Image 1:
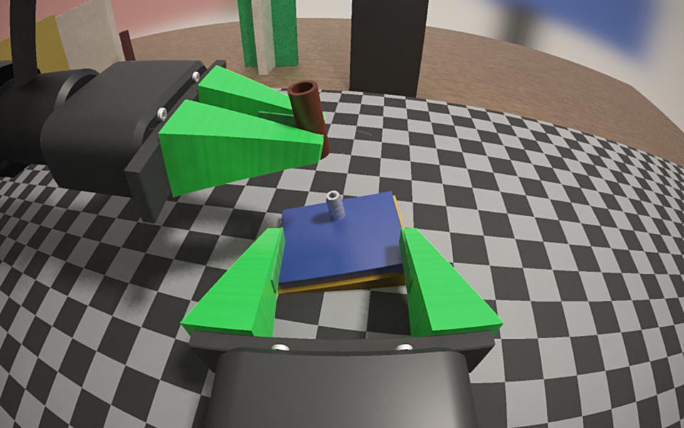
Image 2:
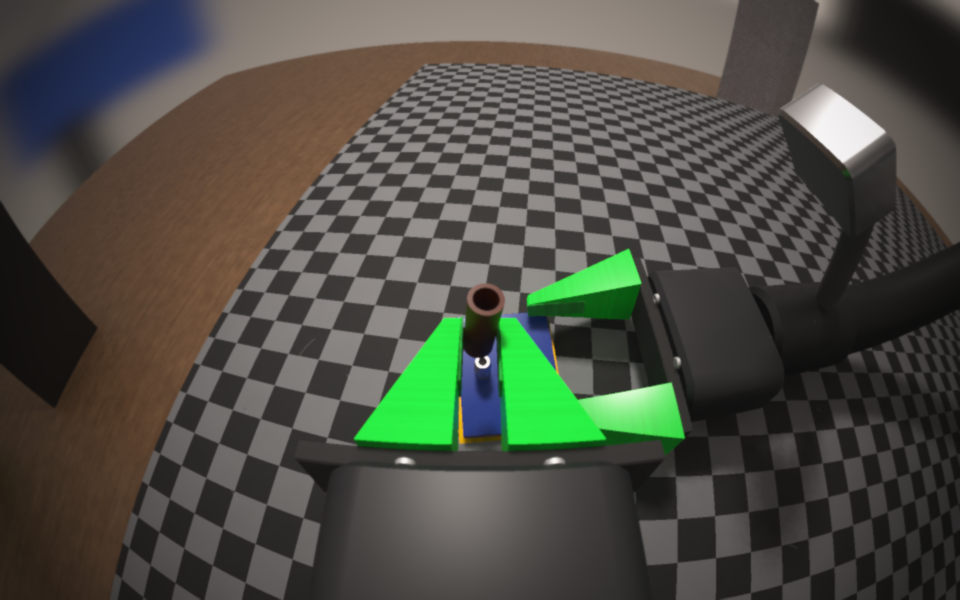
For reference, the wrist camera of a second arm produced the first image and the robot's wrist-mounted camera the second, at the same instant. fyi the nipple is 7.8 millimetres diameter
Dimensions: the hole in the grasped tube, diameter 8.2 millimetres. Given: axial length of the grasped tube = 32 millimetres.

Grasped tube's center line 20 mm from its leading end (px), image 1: (308, 113)
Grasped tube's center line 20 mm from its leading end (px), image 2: (482, 318)
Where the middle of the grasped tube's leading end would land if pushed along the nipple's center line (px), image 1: (327, 193)
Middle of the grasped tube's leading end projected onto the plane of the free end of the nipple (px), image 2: (478, 367)
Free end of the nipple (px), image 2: (482, 361)
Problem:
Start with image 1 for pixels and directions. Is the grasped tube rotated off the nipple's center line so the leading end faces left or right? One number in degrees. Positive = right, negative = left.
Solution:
-1
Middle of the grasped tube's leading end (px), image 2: (477, 344)
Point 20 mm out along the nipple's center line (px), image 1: (324, 161)
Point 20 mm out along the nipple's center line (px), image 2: (483, 343)
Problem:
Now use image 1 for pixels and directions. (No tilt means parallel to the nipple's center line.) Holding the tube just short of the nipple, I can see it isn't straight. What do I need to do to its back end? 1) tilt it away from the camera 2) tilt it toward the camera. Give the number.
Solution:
1
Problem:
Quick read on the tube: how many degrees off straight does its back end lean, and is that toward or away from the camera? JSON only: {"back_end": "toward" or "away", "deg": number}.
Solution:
{"back_end": "toward", "deg": 5}
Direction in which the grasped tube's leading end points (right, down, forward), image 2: [-0.08, 0.53, 0.84]
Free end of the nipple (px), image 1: (332, 195)
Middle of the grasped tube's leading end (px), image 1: (317, 152)
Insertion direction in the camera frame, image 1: [0.16, 0.68, 0.72]
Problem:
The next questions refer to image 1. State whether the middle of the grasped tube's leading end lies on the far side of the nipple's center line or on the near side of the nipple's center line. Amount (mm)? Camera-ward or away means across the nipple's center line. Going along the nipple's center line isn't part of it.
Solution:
2 mm to the far side
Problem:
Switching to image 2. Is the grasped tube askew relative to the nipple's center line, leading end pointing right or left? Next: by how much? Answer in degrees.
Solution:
5° left
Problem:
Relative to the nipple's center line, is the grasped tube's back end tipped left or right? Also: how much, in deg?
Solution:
5° right
